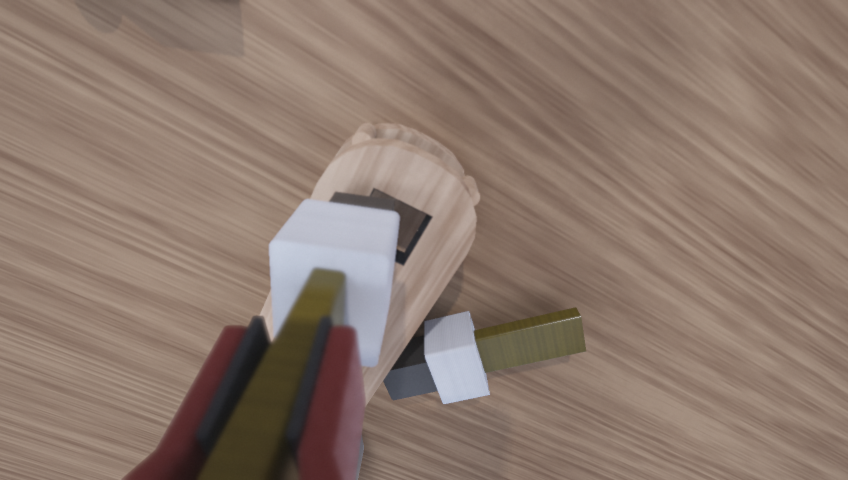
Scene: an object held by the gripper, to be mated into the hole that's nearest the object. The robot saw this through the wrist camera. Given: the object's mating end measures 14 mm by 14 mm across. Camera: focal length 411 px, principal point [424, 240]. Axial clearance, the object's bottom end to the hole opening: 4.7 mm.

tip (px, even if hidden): [363, 221]
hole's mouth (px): [389, 228]
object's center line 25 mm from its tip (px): [340, 278]
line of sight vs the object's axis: 28°
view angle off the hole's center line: 26°
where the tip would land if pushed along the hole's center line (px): [366, 213]
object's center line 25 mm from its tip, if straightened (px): [346, 277]
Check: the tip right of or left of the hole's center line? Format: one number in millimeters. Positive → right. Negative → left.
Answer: -6.7
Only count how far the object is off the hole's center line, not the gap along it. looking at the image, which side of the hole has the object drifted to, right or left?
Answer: left
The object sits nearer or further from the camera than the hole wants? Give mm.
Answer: Nearer, 2.7 mm.
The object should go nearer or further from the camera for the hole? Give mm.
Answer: Further, 2.7 mm.
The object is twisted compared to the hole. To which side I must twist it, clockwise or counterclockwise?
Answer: Clockwise
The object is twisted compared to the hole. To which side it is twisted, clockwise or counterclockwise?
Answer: Counterclockwise
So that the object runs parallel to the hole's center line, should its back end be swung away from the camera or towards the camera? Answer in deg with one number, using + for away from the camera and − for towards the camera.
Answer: -1
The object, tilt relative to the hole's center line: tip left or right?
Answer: right
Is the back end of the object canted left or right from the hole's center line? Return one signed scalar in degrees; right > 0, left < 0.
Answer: -3
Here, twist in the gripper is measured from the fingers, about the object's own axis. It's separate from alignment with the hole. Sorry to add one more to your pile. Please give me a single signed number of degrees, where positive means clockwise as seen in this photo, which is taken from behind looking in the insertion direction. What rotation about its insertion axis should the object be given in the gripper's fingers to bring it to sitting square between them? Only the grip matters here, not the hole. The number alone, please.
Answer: -8
